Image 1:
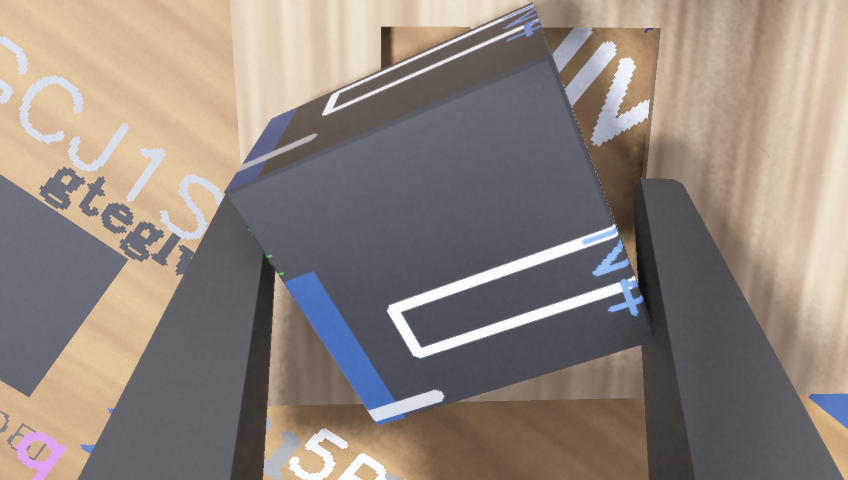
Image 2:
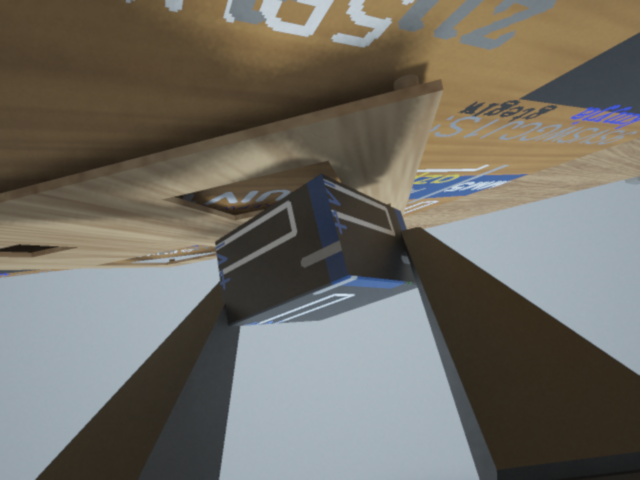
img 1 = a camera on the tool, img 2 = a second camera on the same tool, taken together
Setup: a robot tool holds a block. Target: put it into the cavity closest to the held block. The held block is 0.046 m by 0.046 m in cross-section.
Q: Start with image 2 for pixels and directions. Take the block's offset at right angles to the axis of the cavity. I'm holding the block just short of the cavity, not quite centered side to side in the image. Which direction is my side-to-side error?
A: Rightward.
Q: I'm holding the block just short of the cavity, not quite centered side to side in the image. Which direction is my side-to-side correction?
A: Leftward.
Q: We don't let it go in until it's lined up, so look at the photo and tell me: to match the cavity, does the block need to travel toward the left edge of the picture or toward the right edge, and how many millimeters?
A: Toward the left edge, 13 mm
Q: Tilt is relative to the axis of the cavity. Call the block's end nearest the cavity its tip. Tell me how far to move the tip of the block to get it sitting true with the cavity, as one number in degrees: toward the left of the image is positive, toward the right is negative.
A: -2°
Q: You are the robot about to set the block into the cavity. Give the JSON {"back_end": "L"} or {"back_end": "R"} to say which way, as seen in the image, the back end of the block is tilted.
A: {"back_end": "R"}
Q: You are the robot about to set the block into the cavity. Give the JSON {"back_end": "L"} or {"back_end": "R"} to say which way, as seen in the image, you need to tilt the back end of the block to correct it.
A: {"back_end": "L"}
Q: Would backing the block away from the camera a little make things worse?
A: No
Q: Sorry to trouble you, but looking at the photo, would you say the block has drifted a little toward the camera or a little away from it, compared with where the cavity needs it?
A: toward
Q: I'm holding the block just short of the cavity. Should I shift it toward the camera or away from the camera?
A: I should shift it away from the camera.
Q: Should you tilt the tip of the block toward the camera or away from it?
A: toward
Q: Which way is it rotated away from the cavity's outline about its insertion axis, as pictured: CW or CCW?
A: CCW
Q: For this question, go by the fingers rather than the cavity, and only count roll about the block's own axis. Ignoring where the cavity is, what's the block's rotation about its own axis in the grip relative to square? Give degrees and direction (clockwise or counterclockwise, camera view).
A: 25° counterclockwise
